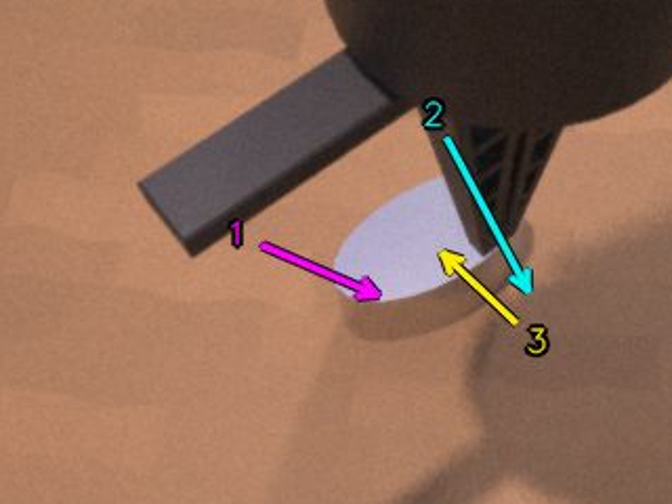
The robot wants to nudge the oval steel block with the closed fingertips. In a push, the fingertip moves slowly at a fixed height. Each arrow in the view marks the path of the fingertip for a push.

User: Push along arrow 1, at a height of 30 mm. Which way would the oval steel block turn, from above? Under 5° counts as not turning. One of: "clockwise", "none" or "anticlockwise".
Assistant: anticlockwise
